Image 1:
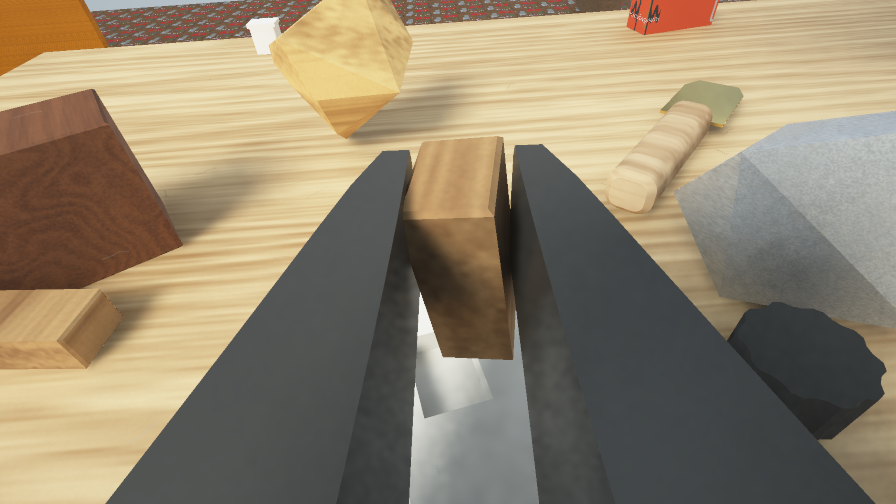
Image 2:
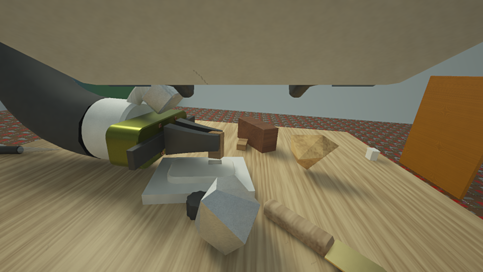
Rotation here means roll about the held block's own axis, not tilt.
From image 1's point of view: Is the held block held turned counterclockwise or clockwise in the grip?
Clockwise

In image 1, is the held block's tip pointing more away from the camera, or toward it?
Away

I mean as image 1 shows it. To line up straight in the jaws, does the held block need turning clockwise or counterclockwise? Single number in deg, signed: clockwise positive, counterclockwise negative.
-8

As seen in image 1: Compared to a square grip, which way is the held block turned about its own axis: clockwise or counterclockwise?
Clockwise
